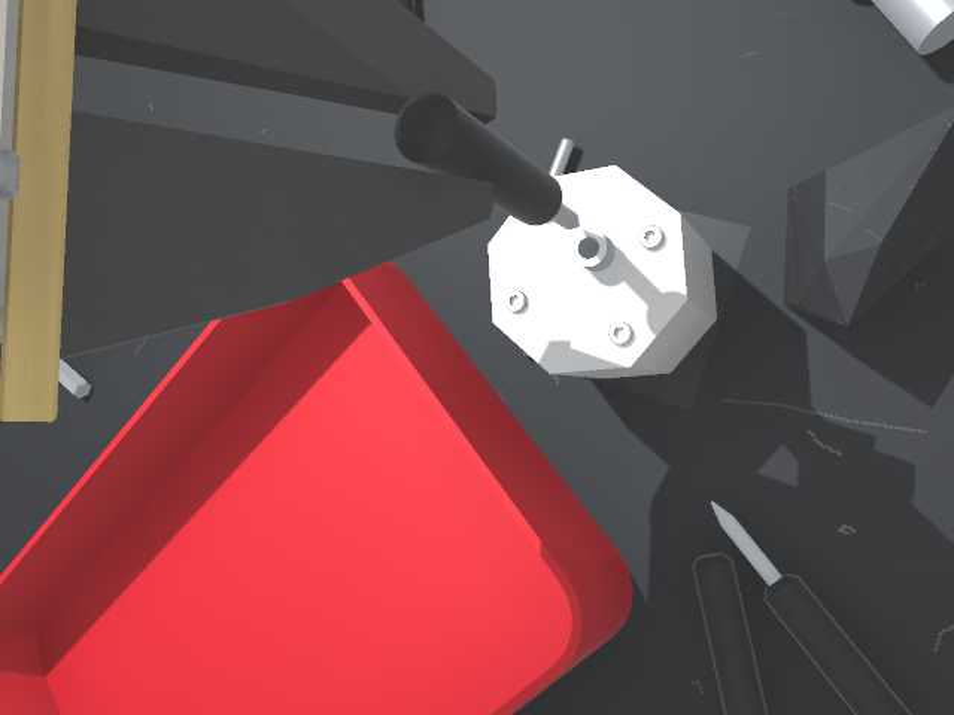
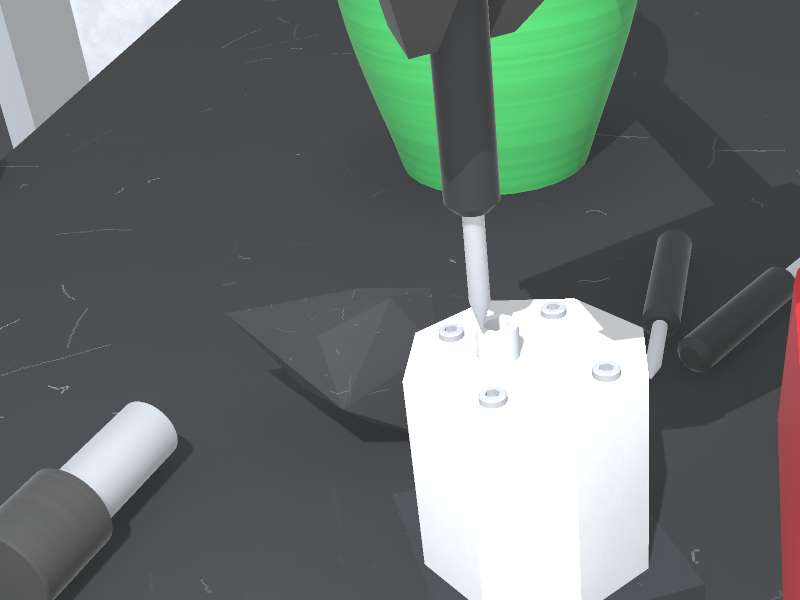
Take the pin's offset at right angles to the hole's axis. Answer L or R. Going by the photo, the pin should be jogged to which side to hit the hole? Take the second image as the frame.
R
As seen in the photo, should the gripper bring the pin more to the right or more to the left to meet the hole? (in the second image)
It should bring it more to the right.
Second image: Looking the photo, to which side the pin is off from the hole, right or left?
Left
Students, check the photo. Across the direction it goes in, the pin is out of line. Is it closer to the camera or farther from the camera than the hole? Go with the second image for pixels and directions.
Closer
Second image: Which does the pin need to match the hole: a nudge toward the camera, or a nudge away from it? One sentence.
It needs a nudge away from the camera.
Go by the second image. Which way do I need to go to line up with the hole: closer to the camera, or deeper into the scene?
Deeper into the scene.
